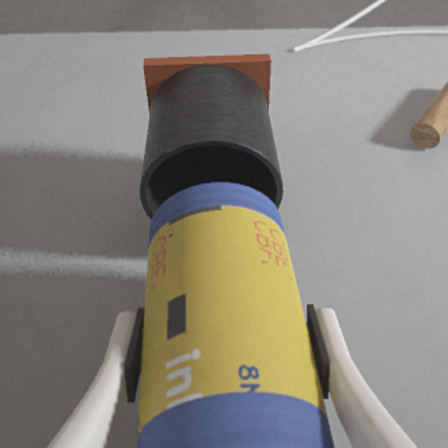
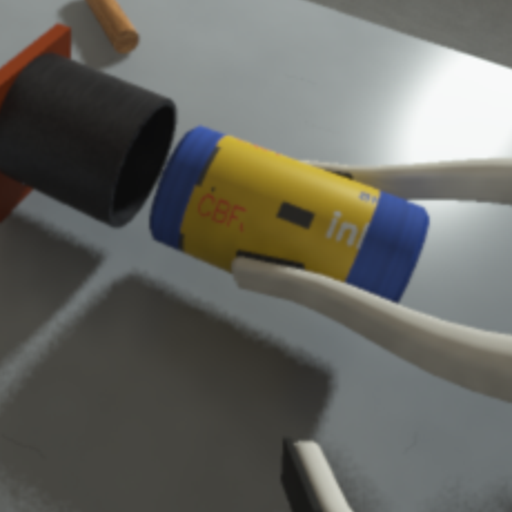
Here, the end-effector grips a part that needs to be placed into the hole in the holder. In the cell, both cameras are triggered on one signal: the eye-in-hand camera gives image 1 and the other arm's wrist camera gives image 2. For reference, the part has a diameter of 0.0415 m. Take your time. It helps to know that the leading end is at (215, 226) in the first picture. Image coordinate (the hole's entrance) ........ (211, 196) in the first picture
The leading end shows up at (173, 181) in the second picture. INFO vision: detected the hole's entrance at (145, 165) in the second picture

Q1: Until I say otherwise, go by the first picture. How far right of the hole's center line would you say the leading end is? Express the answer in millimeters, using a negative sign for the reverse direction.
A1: 0.9

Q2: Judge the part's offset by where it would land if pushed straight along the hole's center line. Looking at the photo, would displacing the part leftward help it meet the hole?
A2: Yes

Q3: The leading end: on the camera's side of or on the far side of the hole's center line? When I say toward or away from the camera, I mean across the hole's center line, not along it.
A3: far side

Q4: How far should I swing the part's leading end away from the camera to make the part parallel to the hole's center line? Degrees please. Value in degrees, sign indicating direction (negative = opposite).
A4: -1

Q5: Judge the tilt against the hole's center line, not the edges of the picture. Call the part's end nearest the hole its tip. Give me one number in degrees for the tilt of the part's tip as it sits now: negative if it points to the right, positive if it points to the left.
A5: +2°

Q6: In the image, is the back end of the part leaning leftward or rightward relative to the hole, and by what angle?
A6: Rightward, 2°
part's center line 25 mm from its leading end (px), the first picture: (221, 294)
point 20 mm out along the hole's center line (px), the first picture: (213, 244)
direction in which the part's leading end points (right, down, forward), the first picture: [-0.07, -0.58, 0.81]
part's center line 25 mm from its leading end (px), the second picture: (243, 209)
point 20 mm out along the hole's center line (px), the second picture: (198, 188)
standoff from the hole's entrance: 10.9 mm
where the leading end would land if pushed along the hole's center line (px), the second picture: (145, 169)
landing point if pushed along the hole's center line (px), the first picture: (214, 201)

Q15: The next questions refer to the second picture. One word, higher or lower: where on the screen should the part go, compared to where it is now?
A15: higher
